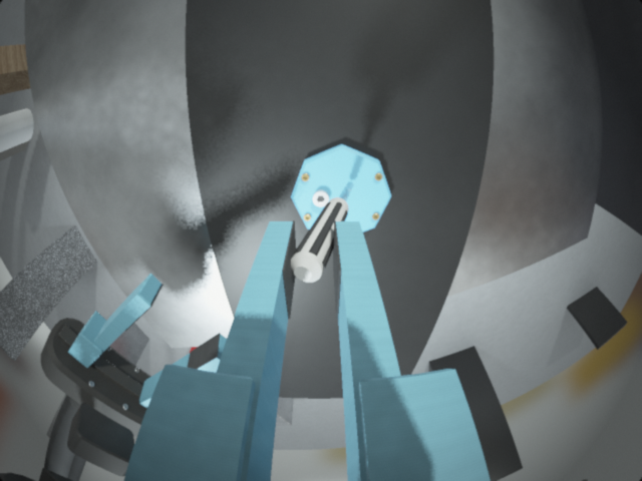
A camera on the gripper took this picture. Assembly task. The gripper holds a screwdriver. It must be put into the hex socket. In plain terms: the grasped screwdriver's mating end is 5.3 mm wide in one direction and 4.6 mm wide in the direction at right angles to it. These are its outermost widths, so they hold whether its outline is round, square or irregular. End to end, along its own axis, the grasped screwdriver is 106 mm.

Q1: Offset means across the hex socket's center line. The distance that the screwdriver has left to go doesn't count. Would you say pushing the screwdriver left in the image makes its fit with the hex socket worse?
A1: No
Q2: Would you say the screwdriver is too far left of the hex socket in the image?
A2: No
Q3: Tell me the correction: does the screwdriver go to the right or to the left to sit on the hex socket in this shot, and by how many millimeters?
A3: To the left, 23.2 millimeters
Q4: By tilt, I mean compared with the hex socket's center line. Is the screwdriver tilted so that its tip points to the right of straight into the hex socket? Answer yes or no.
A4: yes
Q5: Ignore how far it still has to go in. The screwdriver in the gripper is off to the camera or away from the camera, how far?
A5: To the camera, 8.0 mm.
